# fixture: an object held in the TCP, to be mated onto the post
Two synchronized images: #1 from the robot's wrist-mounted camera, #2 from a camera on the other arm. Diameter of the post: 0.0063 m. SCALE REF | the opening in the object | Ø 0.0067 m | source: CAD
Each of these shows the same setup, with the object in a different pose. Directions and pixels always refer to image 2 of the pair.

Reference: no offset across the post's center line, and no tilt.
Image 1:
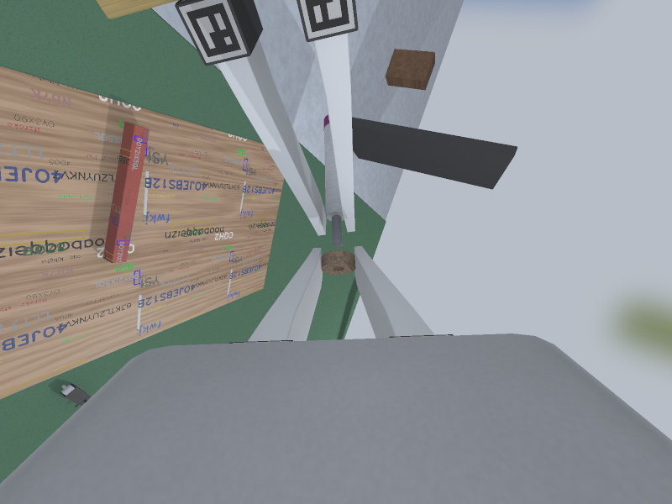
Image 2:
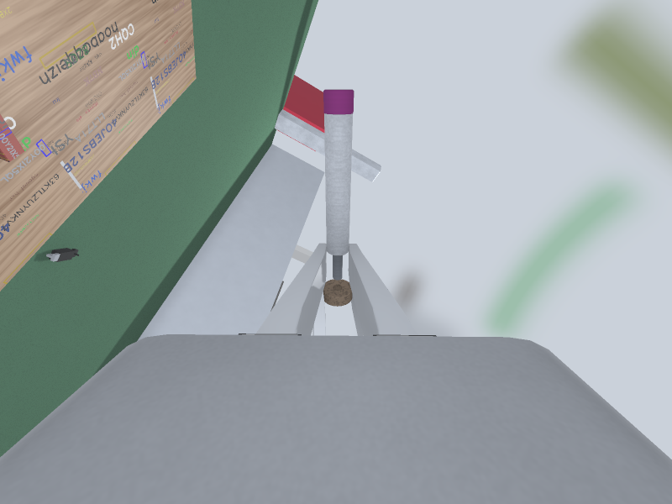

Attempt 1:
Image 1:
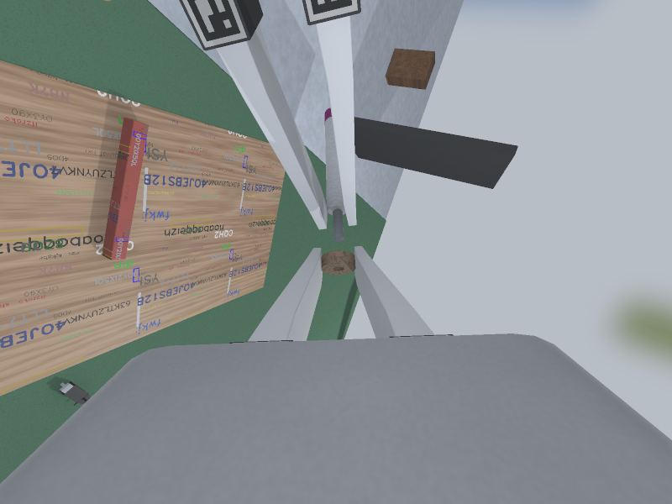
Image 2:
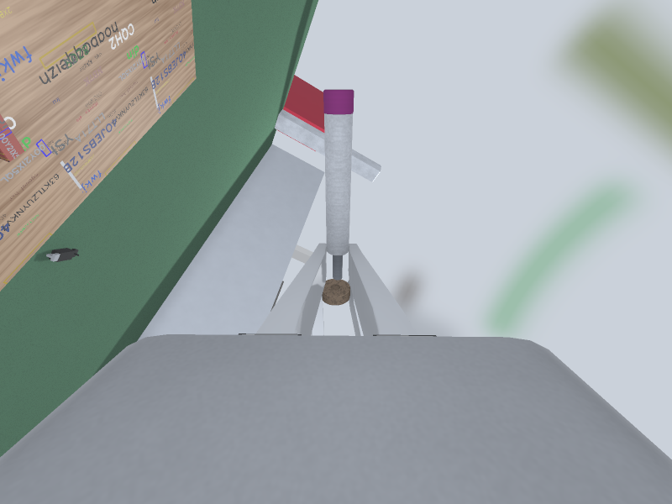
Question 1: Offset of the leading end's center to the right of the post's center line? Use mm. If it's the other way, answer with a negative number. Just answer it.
-1.4

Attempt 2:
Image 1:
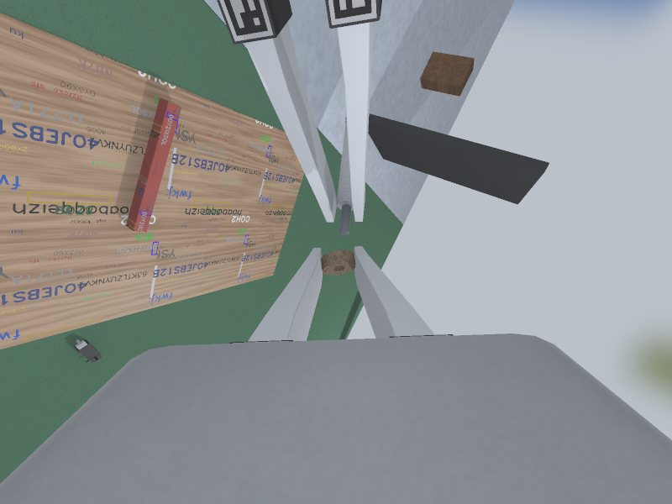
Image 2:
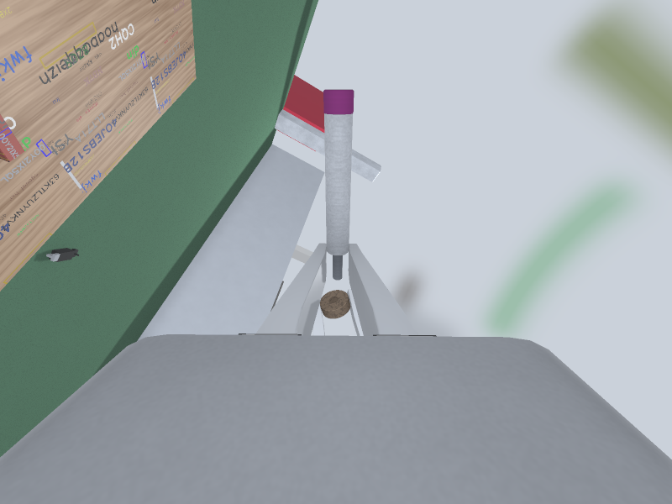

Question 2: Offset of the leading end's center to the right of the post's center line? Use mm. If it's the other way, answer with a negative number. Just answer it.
-2.6

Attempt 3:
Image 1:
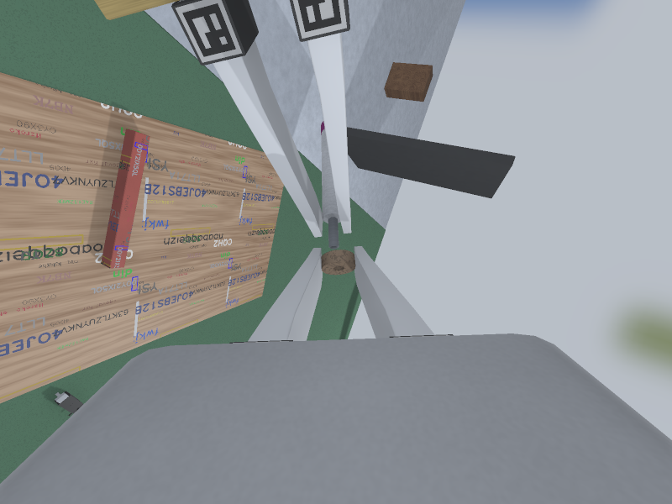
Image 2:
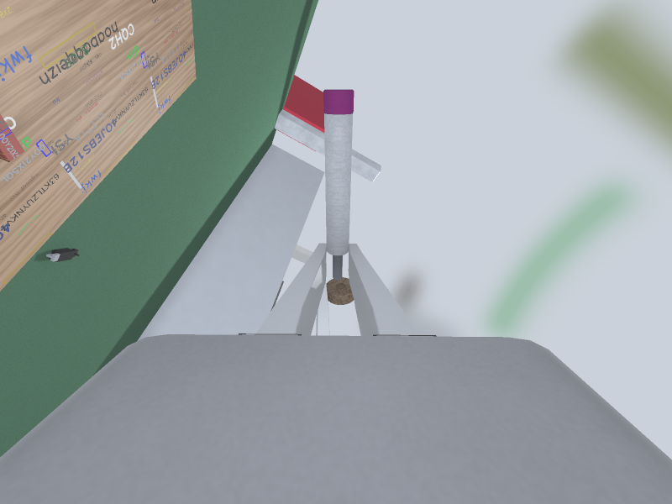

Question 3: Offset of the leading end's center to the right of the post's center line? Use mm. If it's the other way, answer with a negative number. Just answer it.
2.1

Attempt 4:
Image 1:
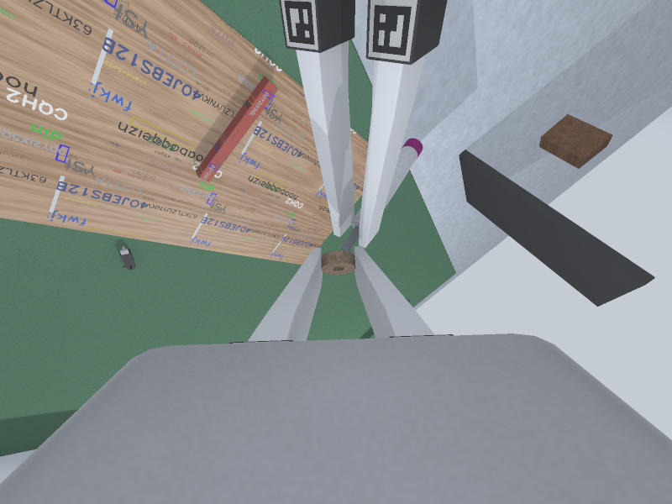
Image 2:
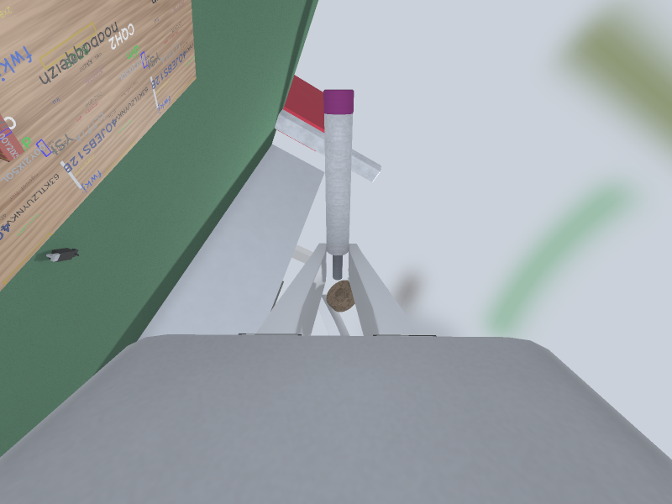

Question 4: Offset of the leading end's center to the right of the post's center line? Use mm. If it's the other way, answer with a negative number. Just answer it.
1.1

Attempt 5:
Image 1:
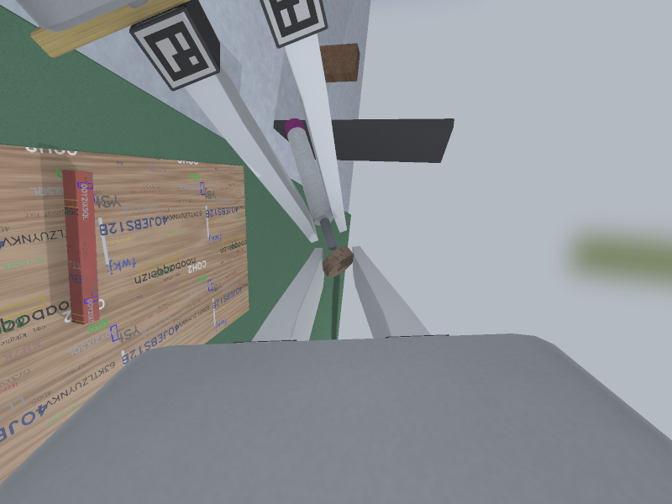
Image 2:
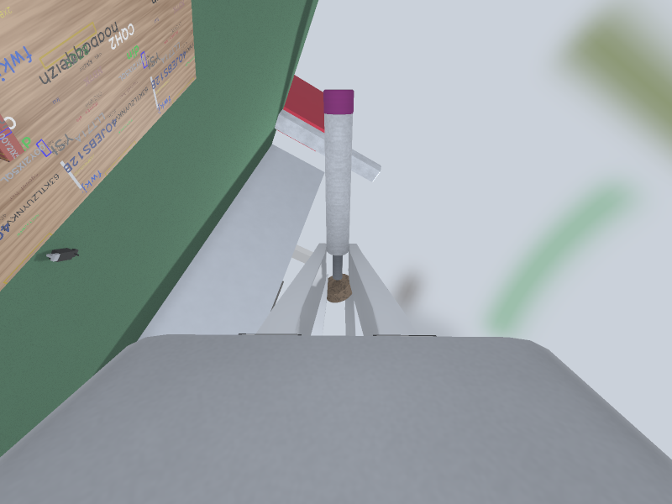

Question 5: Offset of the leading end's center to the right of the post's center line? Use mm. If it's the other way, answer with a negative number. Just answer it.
-1.1
